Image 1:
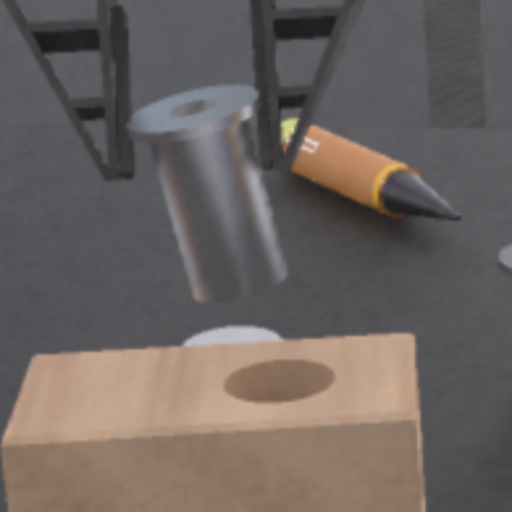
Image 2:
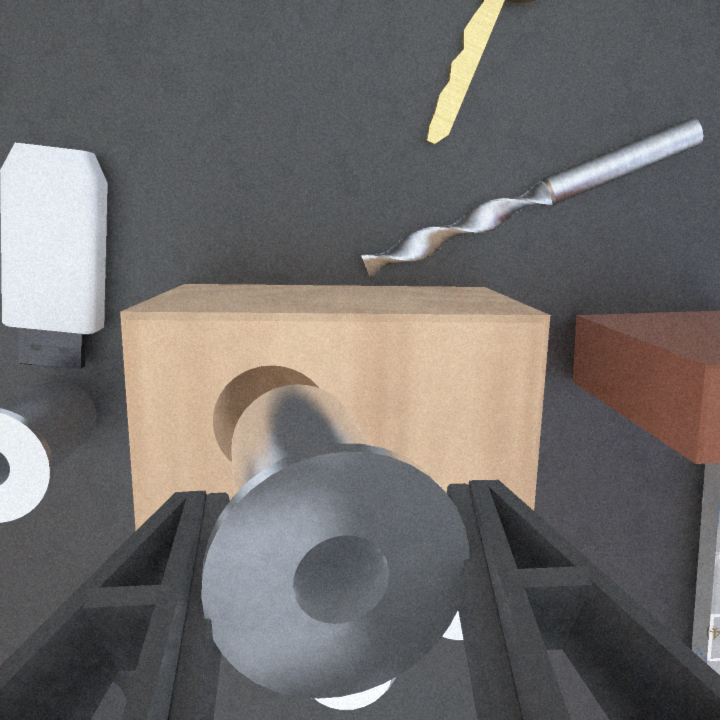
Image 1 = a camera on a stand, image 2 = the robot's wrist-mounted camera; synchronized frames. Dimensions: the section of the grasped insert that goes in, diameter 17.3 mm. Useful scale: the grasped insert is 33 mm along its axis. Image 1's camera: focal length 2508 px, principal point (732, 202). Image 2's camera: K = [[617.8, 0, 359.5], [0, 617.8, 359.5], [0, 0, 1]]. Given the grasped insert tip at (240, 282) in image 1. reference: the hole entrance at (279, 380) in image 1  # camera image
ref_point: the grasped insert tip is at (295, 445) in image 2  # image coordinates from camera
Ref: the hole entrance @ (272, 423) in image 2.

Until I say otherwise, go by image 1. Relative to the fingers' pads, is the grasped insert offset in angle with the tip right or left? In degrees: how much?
10° right
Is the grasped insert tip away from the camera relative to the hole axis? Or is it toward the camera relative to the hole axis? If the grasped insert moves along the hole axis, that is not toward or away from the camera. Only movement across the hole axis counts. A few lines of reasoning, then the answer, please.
Image 1: tip at (240, 282), hole at (279, 380)
Image 2: tip at (295, 445), hole at (272, 423)
Let g be the gap along the axis, d the offset away from image 1's camera, and s the offset to the right in image 1
s ≈ -5.4 mm
In image 1 it looks 18.2 mm out along the axis: 0.92 g + 0.38 d = 18.2
In image 2 it looks 2.1 mm out along the axis: 0.33 g + 0.88 d + 0.33 s = 2.1
Solving: g = 21.3 mm, d = -3.6 mm
Answer: Toward
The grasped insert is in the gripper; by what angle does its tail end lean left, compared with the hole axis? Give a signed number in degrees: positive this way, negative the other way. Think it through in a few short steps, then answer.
Tip at (240, 282)
30 mm back along its center line: (197, 126)
If it were straight, that would be at (227, 121)
The difference has a component of 30.0 px left
At about 5.84 px/mm, that's 30.0 / 5.84 = 5.1 mm
Its tail end leans asin(5.1 / 30) = 10° that way, so its tip points right
Answer: 10
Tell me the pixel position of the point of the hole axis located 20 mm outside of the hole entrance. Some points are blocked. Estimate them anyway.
(271, 278)
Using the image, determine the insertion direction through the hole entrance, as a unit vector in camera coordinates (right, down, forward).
[0.01, 0.94, 0.33]
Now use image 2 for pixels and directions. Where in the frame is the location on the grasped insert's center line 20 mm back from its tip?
(318, 510)
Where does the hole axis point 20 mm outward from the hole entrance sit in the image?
(259, 468)
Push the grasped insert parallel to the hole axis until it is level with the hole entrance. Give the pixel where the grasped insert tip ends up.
(302, 401)
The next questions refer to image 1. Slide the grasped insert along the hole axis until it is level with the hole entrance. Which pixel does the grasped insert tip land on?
(249, 390)
